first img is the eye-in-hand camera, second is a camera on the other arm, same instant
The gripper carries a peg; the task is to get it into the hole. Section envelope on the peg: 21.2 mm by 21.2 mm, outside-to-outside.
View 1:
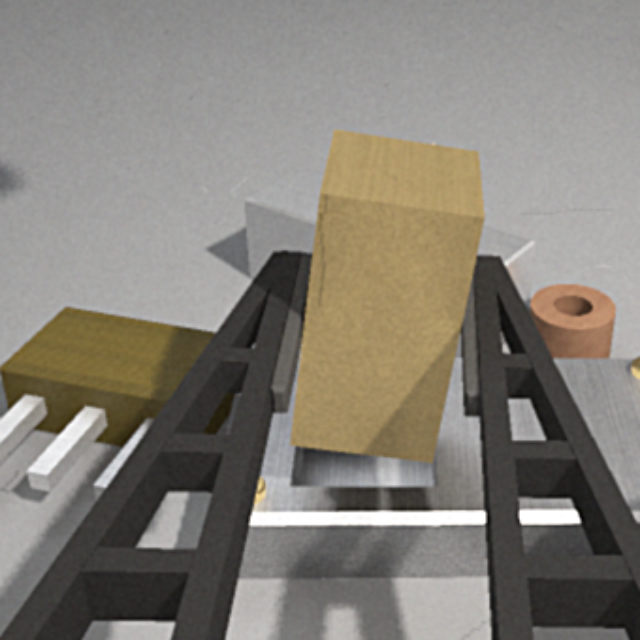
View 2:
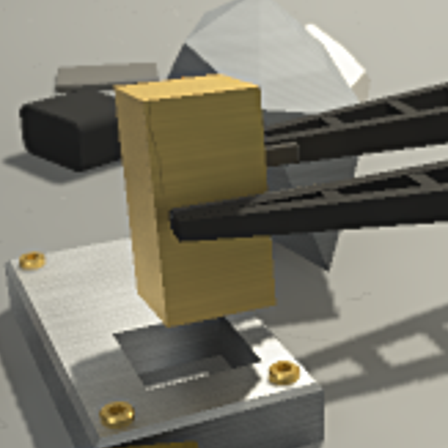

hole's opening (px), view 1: (366, 438)
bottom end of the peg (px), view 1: (365, 409)
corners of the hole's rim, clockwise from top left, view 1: (301, 396), (433, 396), (437, 486), (289, 486)
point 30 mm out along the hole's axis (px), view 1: (364, 283)
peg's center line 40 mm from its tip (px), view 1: (403, 180)
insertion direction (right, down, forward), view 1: [-0.03, 0.86, 0.51]
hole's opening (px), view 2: (185, 347)
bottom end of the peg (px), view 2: (204, 299)
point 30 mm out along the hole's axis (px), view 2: (177, 206)
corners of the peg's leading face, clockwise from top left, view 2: (137, 293), (237, 273), (276, 305), (167, 327)
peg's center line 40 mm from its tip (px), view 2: (185, 94)
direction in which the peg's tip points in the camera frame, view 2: [0.06, 0.96, 0.27]
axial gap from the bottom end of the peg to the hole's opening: 9.6 mm
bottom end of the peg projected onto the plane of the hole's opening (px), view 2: (206, 341)
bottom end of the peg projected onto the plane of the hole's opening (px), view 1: (366, 456)
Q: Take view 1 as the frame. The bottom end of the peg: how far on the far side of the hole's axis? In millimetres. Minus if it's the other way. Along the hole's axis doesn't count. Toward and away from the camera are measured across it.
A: -4.4
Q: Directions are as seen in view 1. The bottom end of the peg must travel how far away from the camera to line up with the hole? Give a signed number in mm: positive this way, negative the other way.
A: 4.4
